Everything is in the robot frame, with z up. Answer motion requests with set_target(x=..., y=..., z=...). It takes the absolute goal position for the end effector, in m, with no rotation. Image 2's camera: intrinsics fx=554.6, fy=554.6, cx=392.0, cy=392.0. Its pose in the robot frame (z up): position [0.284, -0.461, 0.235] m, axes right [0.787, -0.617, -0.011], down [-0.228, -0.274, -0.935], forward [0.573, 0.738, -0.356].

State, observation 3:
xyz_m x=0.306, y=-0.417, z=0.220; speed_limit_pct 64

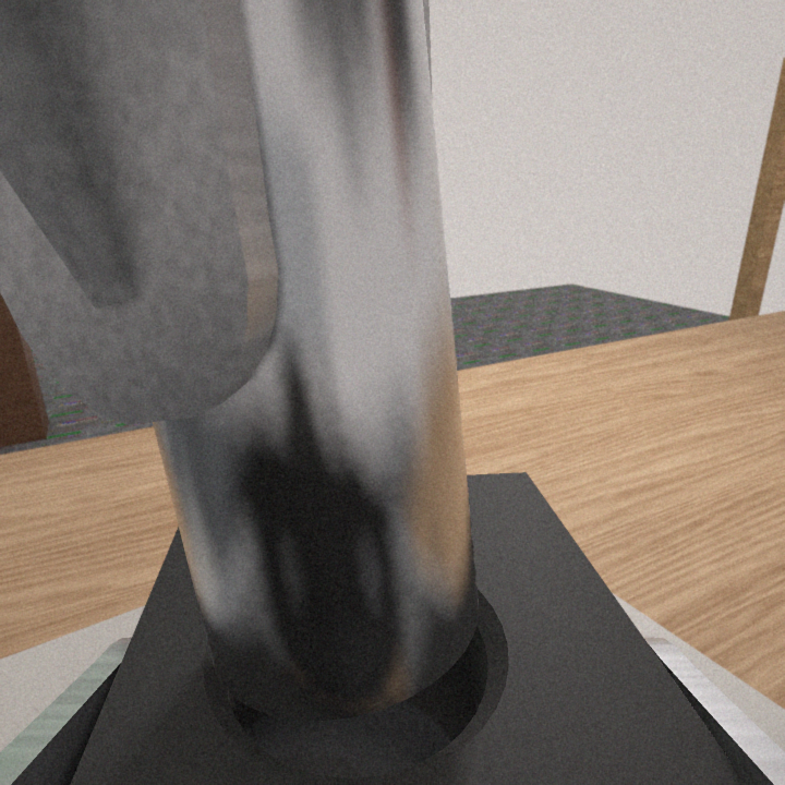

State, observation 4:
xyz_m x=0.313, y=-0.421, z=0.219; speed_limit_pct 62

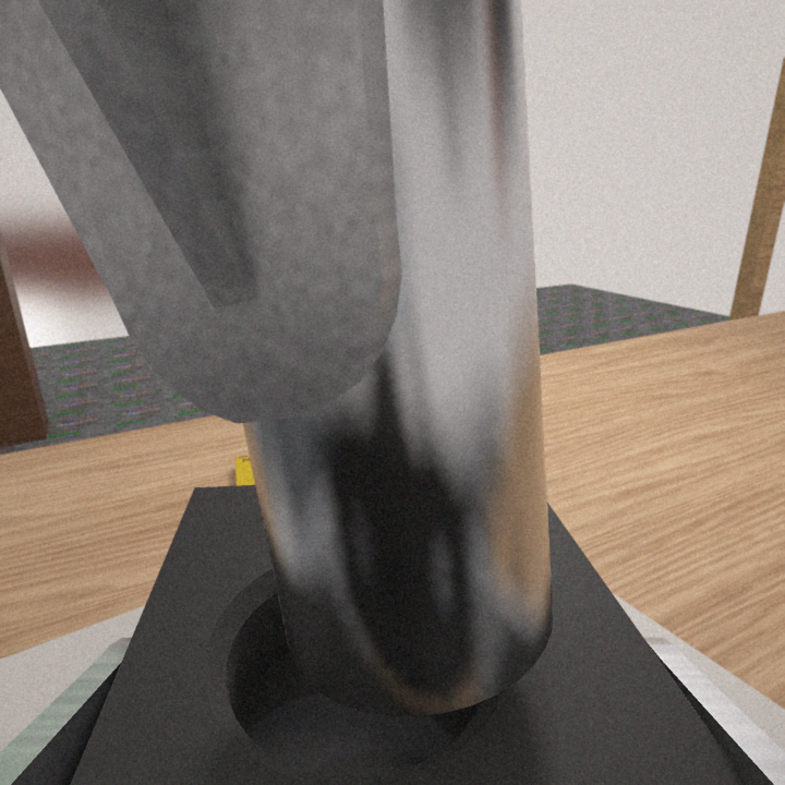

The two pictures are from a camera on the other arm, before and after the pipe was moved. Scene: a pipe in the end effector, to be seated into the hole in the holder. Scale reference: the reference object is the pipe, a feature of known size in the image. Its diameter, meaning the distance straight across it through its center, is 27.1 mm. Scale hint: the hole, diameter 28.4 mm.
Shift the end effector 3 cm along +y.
set_target(x=0.313, y=-0.391, z=0.219)

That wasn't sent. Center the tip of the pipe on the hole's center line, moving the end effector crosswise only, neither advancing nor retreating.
set_target(x=0.309, y=-0.416, z=0.219)

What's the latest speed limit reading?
62%

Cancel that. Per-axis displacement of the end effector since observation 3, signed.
x=0.007, y=-0.004, z=-0.001
